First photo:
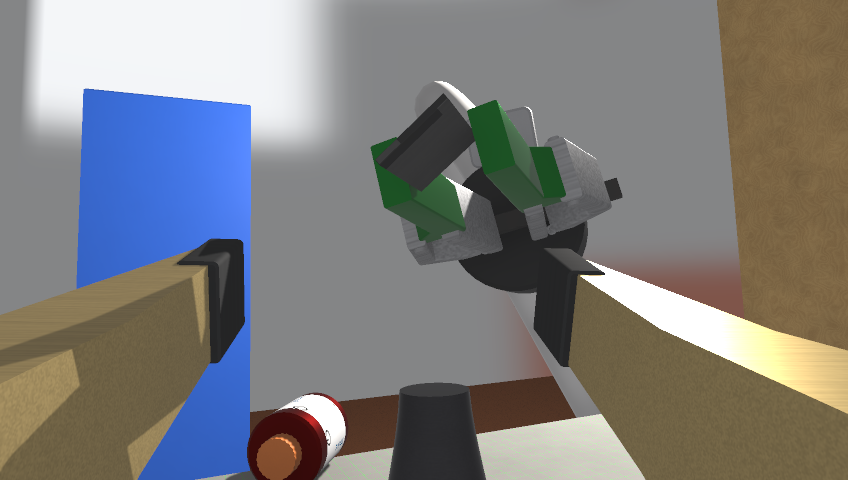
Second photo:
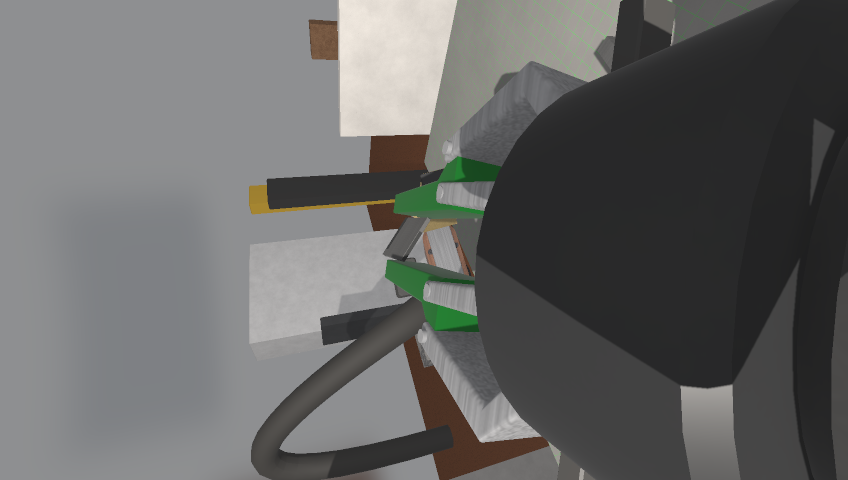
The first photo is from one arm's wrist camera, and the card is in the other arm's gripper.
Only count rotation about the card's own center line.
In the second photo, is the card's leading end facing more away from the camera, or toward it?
away
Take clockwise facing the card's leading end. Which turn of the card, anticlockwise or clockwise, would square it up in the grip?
clockwise
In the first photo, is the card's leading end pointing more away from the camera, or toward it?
toward
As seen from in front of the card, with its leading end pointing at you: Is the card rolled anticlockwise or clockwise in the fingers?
anticlockwise
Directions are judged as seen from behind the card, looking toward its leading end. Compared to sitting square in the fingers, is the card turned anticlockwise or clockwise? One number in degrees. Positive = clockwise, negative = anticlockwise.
26
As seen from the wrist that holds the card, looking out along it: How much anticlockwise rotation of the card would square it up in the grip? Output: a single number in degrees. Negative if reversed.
26
